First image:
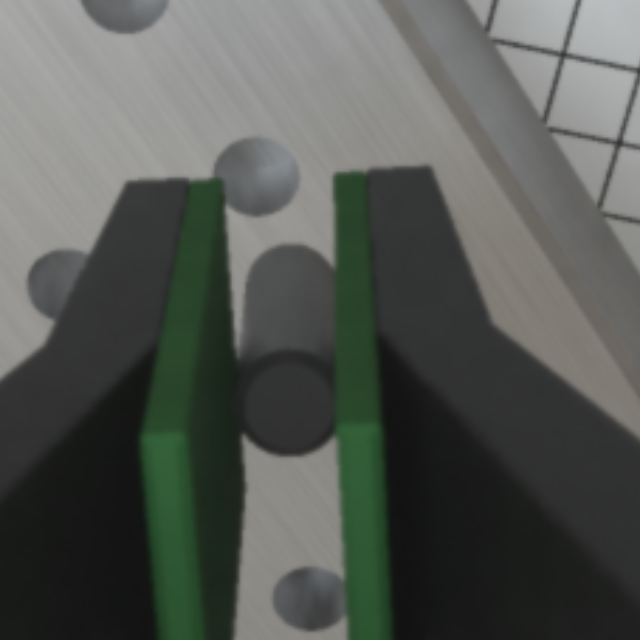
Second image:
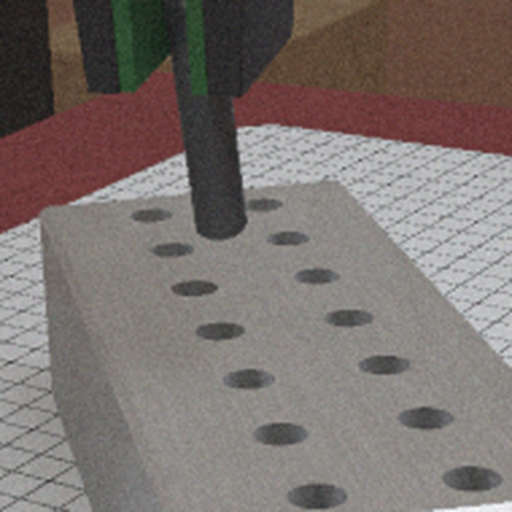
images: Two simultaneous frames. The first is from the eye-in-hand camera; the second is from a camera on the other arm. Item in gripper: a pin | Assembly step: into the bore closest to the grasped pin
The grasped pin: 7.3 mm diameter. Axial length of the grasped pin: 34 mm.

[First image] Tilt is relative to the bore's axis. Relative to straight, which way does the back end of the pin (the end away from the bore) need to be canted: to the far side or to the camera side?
Far side
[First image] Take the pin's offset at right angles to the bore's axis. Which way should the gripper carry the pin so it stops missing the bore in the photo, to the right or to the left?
It should carry it to the left.
